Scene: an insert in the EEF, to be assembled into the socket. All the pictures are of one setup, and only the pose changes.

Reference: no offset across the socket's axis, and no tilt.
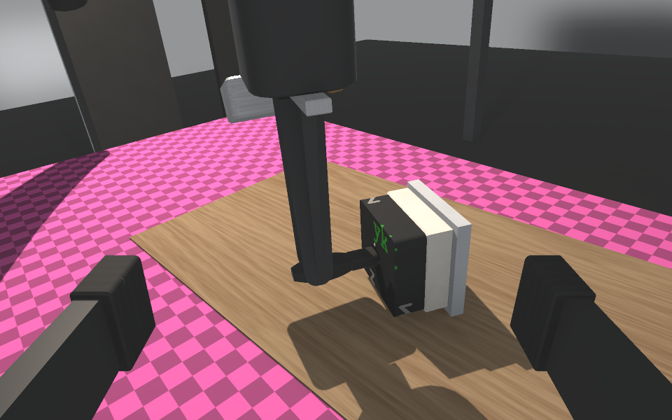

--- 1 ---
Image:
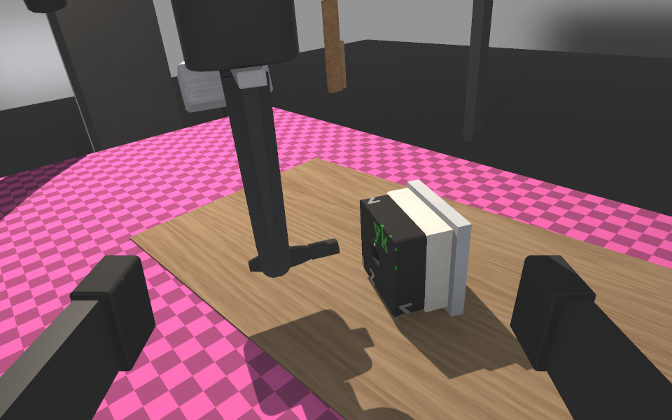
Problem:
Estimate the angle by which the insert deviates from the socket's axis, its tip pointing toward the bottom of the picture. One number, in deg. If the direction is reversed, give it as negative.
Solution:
-1
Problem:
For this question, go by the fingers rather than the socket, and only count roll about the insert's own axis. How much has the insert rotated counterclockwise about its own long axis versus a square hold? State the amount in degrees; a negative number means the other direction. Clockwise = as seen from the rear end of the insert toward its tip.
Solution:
+22
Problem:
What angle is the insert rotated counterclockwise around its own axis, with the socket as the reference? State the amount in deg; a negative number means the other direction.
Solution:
+23
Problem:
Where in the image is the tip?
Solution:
[337, 245]
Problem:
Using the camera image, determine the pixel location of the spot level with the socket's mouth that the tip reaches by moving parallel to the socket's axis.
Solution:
[374, 237]
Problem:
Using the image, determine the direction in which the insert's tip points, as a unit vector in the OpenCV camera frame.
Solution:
[0.97, -0.21, 0.14]

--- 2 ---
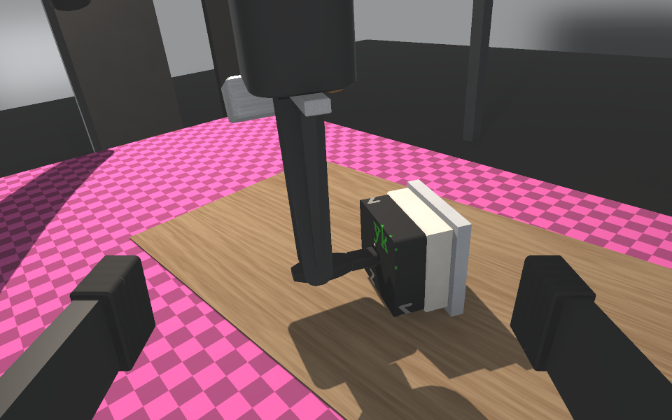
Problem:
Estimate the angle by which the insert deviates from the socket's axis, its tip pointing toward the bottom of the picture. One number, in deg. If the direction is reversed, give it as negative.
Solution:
0
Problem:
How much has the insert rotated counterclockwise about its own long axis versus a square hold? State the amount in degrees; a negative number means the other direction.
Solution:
0
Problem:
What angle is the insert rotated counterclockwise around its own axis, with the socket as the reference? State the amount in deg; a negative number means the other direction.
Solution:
0
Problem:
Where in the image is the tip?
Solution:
[375, 255]
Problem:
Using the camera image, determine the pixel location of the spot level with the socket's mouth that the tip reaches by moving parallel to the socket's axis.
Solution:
[375, 255]
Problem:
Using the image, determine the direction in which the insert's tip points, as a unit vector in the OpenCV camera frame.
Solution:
[0.96, -0.19, 0.21]

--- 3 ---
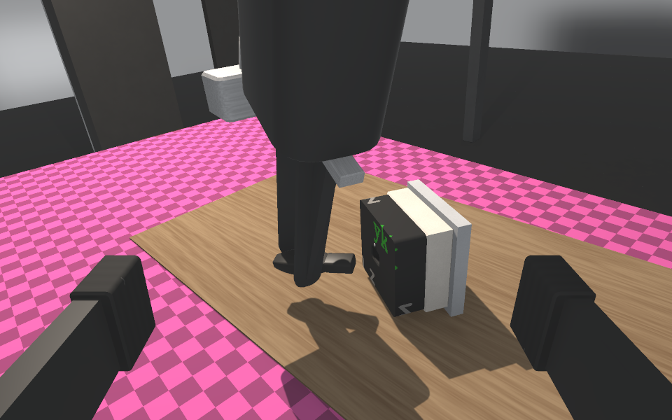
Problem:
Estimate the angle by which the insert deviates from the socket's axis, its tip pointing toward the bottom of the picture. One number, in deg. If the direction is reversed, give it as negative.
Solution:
+14
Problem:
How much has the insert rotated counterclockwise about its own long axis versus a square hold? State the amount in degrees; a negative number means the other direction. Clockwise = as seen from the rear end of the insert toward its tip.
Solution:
+22
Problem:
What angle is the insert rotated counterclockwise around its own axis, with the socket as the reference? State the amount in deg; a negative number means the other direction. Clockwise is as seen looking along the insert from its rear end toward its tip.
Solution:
-5
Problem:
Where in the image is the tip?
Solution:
[353, 263]
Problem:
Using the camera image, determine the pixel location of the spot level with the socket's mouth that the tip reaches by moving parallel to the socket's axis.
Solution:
[376, 258]
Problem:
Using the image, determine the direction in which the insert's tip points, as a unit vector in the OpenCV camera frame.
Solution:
[0.94, -0.01, -0.33]

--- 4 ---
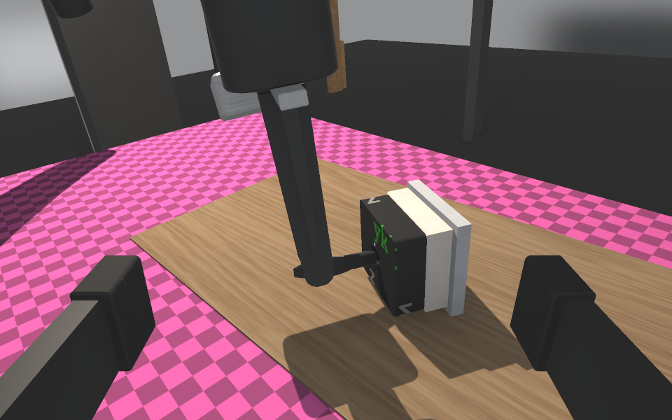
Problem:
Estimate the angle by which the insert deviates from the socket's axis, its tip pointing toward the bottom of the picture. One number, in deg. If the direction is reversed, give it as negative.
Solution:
+1
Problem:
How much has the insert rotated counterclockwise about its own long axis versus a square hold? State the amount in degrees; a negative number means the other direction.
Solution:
+31
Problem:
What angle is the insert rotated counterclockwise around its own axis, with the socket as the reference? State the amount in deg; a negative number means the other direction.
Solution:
+29
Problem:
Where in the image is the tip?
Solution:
[370, 257]
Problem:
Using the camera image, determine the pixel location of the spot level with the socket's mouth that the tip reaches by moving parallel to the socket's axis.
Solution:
[374, 256]
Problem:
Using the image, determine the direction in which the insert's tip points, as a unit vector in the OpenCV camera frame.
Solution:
[0.84, -0.10, 0.54]

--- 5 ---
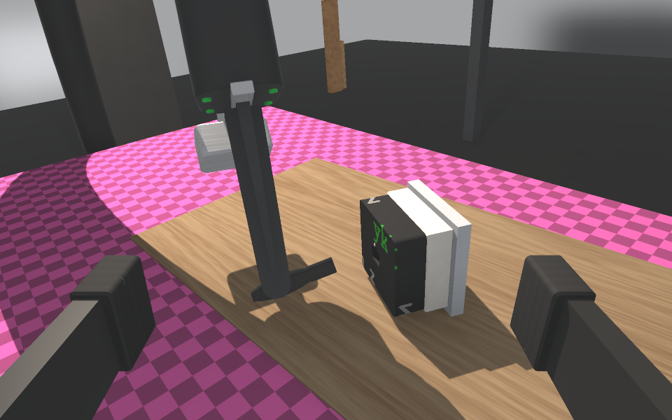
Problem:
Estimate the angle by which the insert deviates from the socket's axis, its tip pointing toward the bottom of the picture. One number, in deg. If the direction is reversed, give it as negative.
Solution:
-8
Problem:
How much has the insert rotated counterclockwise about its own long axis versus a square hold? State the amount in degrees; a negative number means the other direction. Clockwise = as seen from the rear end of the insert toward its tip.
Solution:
+1
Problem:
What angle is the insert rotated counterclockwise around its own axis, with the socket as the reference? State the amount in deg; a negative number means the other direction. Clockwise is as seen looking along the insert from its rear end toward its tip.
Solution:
+24
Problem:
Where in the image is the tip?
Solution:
[334, 264]
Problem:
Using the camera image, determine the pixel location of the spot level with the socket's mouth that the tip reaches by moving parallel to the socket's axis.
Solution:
[375, 254]
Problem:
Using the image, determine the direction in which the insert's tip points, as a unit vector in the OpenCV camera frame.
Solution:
[0.93, -0.36, 0.05]

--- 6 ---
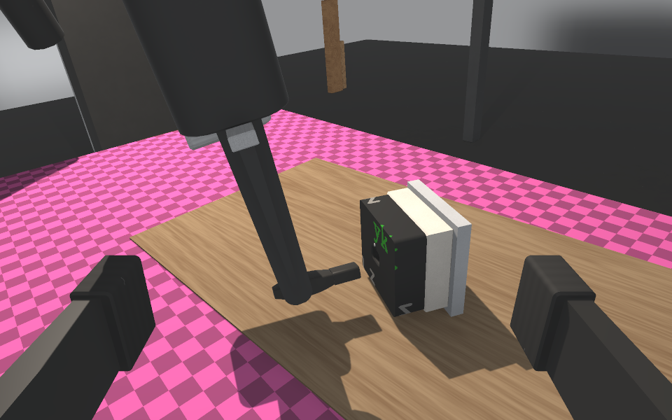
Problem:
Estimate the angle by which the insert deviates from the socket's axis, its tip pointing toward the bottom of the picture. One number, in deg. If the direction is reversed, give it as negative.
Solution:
-2
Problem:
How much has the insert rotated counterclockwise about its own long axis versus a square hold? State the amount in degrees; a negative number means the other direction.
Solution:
+17
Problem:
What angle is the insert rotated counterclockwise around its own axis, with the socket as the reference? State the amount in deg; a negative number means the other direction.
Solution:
+17
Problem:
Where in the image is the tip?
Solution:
[357, 269]
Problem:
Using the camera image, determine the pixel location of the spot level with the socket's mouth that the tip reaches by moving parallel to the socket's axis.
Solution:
[377, 264]
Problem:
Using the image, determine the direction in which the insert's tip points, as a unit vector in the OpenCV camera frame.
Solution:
[0.95, -0.23, 0.22]
